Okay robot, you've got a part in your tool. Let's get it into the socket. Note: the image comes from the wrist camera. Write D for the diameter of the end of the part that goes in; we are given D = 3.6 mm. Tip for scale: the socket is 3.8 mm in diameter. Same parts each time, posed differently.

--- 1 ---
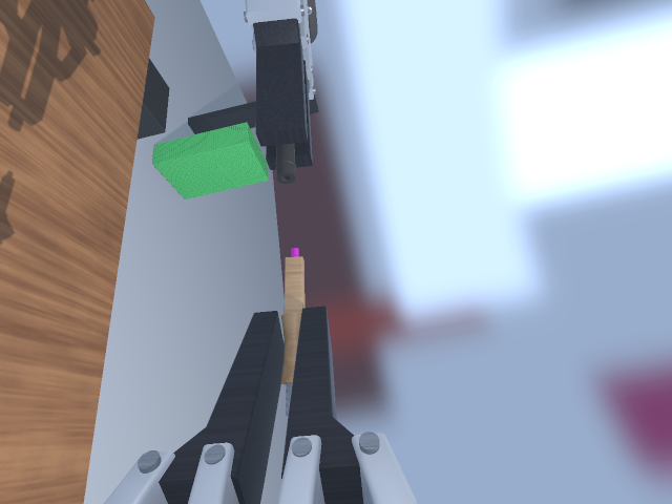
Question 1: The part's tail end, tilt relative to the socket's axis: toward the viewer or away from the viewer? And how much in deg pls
toward, 1°
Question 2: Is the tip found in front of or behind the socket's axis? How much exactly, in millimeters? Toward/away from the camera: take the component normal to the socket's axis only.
behind, 4 mm
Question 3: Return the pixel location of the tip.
x=294, y=249
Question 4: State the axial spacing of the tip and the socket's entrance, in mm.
35 mm

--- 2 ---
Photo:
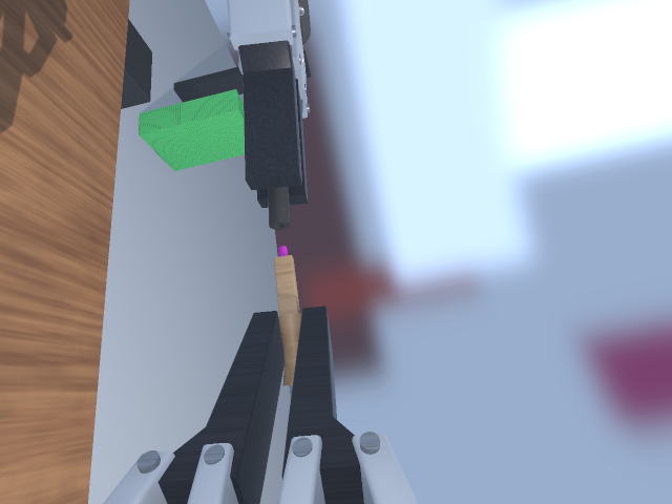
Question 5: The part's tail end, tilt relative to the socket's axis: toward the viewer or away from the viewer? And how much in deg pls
toward, 1°
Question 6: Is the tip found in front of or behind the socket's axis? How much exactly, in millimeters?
behind, 3 mm
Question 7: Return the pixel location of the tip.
x=282, y=247
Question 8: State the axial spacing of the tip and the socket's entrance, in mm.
9 mm

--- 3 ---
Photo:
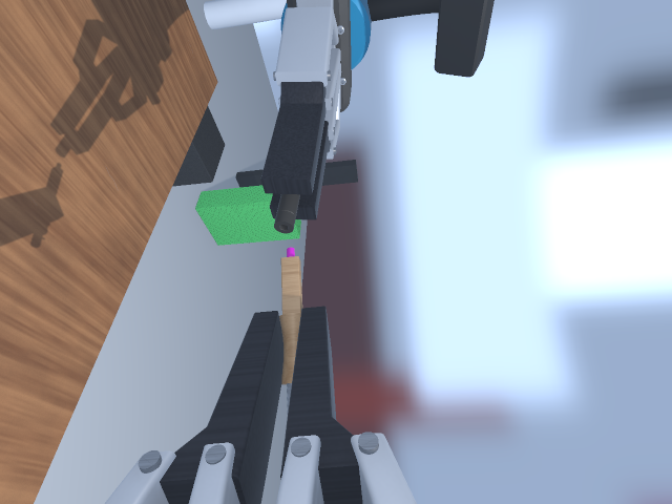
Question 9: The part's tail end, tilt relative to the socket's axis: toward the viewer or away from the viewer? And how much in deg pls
away, 8°
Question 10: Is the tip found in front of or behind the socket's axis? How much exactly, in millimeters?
behind, 1 mm
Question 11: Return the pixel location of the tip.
x=290, y=248
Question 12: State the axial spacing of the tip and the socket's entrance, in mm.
10 mm

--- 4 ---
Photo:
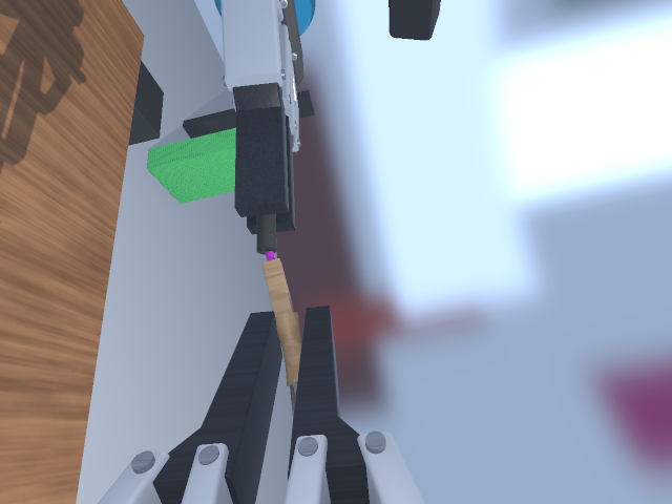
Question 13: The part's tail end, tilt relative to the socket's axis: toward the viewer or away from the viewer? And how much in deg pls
toward, 3°
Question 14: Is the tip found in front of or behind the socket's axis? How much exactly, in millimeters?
in front, 5 mm
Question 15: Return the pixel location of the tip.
x=269, y=252
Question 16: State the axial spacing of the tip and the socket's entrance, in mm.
3 mm
